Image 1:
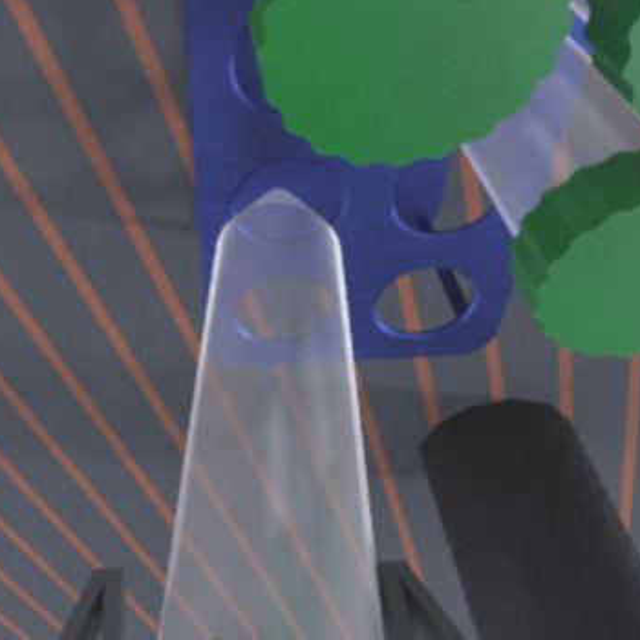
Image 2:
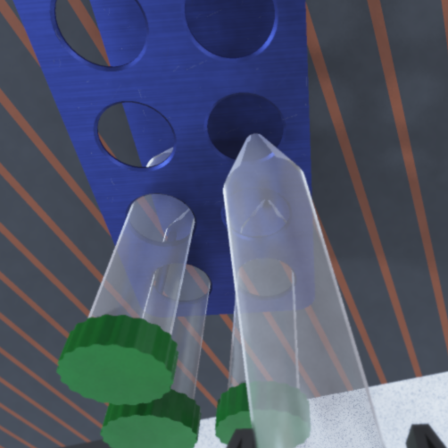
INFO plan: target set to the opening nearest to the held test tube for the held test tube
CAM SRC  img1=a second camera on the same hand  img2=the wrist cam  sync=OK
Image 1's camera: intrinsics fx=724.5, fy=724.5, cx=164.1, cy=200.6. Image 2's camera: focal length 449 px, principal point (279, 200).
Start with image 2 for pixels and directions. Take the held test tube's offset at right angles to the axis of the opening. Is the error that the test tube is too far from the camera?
Yes
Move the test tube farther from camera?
No
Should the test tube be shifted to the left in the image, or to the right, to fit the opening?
It should be shifted to the left.
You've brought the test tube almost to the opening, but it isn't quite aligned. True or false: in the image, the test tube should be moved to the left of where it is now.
True
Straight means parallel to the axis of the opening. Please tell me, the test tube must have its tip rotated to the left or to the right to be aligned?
To the right.
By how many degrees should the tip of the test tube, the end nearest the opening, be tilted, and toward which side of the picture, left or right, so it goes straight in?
10° to the right
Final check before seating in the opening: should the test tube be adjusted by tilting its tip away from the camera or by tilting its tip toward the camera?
It should be adjusted by tilting its tip 7° away from the camera.
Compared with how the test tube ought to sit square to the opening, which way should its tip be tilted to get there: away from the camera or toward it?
Away from the camera
